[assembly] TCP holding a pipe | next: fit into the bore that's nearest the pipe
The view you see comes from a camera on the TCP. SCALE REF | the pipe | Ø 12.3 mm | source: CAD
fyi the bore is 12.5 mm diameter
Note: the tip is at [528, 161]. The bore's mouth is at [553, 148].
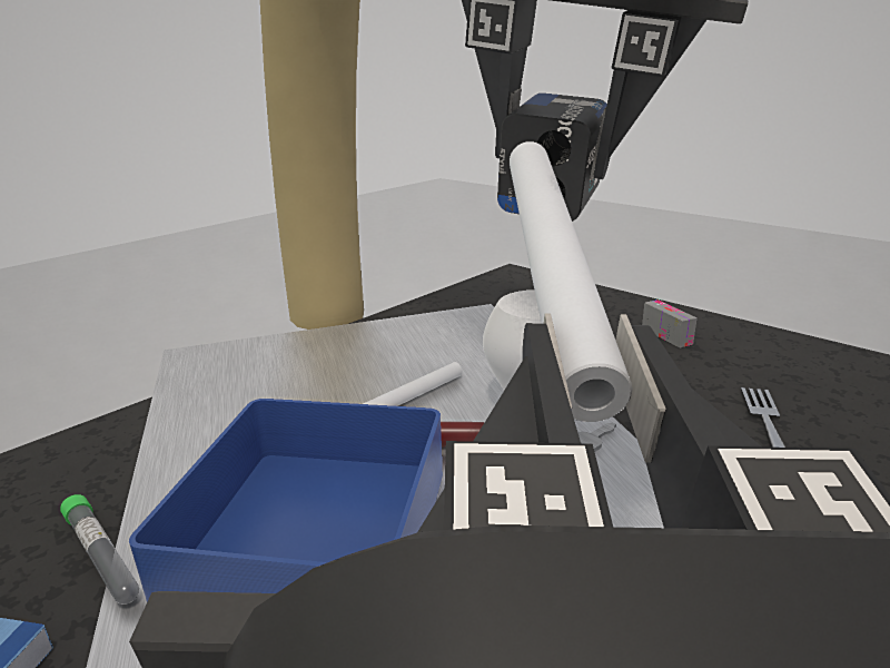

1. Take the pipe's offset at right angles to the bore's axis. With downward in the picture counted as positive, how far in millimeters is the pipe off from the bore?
-3 mm
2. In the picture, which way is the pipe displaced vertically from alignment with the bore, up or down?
Up
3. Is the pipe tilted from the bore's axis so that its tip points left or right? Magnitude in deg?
left, 22°
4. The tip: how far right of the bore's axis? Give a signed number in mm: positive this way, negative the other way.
-2
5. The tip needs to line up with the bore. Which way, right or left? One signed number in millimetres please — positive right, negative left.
2
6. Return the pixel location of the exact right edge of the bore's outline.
[570, 150]
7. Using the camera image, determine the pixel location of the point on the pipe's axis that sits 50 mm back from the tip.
[546, 224]
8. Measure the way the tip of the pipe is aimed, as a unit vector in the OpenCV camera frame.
[0.01, -0.55, 0.83]
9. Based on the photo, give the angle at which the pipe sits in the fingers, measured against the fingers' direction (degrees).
0°
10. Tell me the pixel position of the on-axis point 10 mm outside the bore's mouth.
[545, 156]
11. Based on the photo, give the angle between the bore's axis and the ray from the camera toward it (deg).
21°
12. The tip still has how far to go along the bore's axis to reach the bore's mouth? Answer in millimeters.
25 mm
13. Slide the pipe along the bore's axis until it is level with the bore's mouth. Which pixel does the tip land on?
[549, 140]
